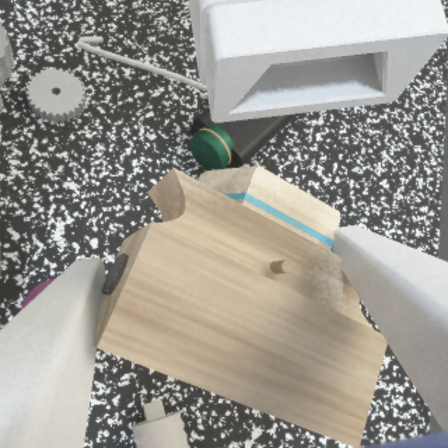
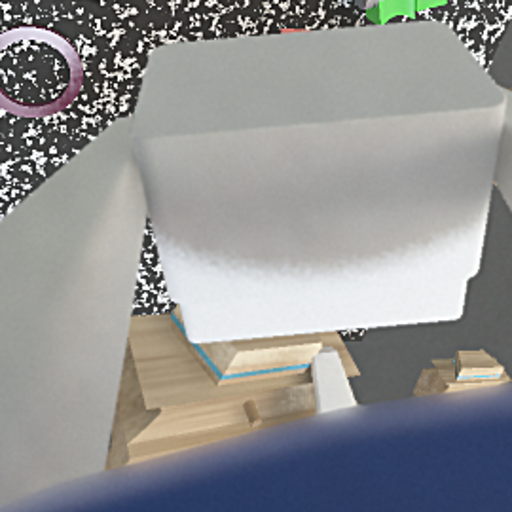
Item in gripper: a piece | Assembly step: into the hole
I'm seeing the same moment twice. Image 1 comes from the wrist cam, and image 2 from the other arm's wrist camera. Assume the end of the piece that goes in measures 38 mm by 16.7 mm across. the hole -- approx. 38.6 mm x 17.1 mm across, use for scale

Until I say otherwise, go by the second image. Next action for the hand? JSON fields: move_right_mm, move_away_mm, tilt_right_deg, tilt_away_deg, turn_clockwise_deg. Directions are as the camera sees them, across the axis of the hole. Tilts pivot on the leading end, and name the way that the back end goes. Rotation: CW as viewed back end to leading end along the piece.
{"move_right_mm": 10.9, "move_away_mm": -9.3, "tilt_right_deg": 29, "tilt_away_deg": 3, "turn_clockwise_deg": -21}
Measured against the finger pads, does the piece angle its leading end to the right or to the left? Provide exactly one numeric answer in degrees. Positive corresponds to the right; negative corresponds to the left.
29
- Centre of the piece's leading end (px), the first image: (282, 196)
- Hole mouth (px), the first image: (317, 83)
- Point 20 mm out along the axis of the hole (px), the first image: (334, 162)
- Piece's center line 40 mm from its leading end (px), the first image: (224, 354)
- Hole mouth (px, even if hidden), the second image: (316, 273)
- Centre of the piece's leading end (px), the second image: (268, 317)
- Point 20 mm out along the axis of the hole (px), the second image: (318, 339)
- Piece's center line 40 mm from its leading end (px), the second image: (204, 417)
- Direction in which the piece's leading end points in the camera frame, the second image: [0.41, -0.81, -0.42]
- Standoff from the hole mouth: 23.5 mm
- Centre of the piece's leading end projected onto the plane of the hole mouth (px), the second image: (260, 243)
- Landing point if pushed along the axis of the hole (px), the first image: (266, 110)
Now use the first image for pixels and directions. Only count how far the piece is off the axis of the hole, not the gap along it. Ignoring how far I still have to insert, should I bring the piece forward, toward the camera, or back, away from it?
I should bring it forward.
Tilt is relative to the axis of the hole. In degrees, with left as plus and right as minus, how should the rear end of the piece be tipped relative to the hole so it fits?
-27°
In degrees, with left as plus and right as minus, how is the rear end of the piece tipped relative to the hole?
+27°
